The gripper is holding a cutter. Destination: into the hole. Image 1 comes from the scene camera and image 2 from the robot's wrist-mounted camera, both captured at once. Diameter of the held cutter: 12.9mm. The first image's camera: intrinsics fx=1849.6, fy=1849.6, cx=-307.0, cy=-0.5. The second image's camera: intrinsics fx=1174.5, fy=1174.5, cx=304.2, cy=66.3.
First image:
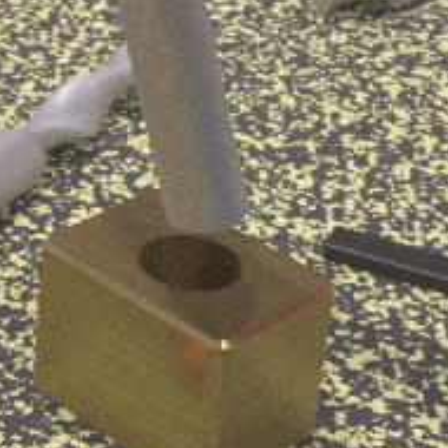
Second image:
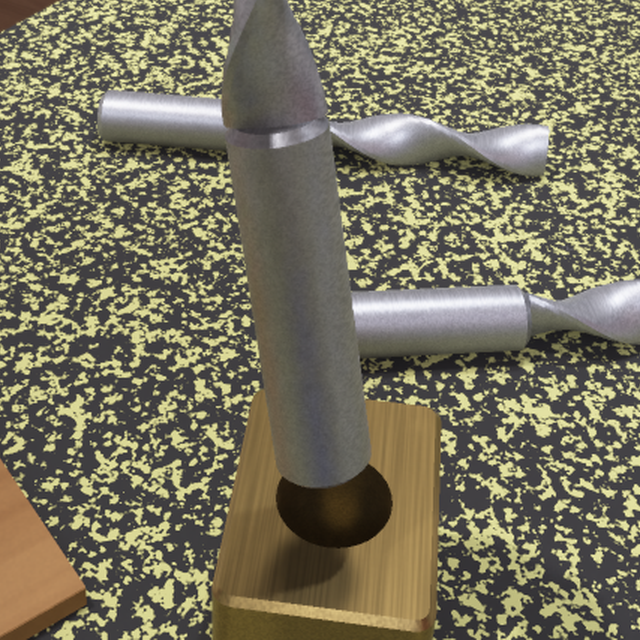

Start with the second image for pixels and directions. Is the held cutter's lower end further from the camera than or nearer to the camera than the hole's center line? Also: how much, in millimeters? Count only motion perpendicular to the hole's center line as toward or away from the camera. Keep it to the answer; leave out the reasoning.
nearer, 3.9 mm
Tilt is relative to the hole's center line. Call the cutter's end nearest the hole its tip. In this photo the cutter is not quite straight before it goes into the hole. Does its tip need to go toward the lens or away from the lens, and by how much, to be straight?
Away from the lens, 12.0°
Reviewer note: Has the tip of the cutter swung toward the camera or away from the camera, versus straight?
The tip has swung 12.0° toward the camera.
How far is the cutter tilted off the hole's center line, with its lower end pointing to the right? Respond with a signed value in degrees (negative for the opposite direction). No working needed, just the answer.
+10.5
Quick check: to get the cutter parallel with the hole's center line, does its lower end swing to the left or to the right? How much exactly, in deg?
left, 10.5°
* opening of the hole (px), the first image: (190, 262)
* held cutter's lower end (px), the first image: (209, 217)
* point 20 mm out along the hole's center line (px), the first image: (201, 156)
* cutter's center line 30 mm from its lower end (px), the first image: (172, 52)
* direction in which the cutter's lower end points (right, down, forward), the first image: [0.29, 0.88, 0.37]
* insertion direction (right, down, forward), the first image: [0.02, 0.90, 0.43]
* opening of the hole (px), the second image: (334, 498)
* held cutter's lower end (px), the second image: (324, 464)
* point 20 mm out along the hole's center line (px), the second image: (342, 395)
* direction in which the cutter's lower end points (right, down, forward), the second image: [0.13, 0.95, 0.29]
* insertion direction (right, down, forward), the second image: [-0.04, 0.87, 0.50]
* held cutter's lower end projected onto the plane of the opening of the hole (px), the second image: (320, 520)
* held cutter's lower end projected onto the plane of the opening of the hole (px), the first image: (203, 276)
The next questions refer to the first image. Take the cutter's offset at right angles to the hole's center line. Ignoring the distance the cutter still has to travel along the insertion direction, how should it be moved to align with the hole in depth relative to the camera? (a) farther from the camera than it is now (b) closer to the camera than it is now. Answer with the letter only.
a
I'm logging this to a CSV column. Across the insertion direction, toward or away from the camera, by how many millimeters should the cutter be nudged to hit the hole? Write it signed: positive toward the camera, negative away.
-3.6
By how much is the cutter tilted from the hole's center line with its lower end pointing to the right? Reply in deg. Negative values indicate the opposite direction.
+15.7
